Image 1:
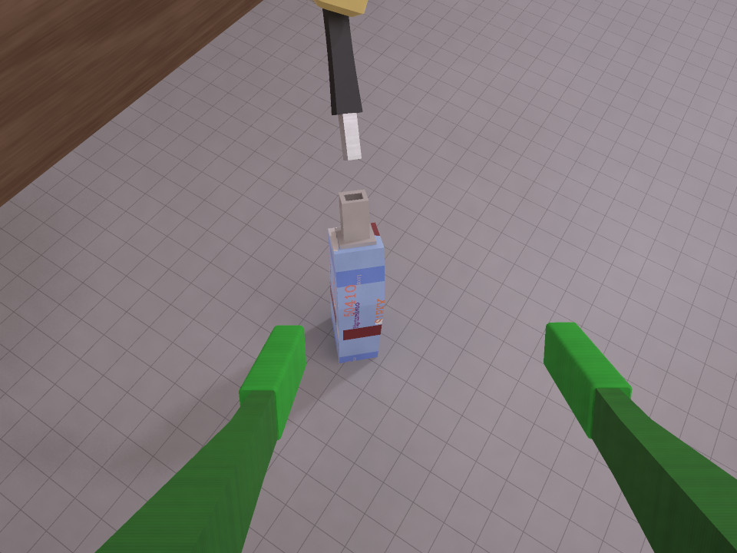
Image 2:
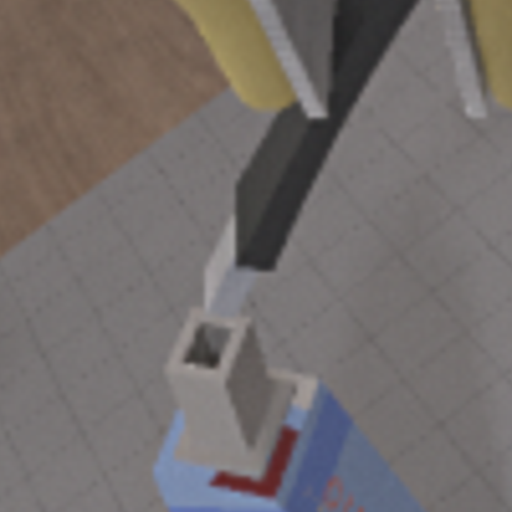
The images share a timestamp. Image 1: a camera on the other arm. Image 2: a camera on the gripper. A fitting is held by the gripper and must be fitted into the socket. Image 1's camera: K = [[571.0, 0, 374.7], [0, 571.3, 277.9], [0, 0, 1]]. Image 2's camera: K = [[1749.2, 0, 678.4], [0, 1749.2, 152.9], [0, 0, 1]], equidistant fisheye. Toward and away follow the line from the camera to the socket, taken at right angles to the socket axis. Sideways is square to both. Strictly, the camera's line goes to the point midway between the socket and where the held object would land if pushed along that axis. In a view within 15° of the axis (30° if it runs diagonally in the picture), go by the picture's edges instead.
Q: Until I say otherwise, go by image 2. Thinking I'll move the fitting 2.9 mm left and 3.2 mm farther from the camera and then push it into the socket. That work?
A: Not yet. Swing the fitting's back end 21° left and 16° farther from the camera, pivoting on its tip. Twist it 21° clockwise, as seen from its back end. Then make that move, and slide it straight in.
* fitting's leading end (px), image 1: (352, 159)
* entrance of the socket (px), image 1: (353, 196)
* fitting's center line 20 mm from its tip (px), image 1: (345, 97)
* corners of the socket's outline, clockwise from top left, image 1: (344, 194), (360, 192), (363, 198), (345, 200)
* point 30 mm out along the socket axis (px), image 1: (349, 112)
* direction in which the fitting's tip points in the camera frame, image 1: [0.11, 0.96, 0.24]
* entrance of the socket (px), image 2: (208, 344)
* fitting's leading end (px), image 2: (219, 295)
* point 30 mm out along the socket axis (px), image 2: (150, 173)
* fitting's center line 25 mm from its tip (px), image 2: (280, 176)
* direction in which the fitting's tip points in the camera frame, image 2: [-0.45, 0.53, 0.73]
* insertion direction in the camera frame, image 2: [-0.01, 0.66, 0.75]
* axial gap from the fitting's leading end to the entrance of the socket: 11.6 mm
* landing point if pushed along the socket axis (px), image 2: (239, 357)
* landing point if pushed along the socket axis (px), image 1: (353, 189)
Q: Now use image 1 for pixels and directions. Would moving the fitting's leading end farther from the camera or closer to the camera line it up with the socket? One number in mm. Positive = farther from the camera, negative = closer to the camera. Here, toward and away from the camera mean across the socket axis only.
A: -4.3
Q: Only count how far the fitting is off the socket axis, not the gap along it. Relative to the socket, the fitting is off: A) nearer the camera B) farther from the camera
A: B
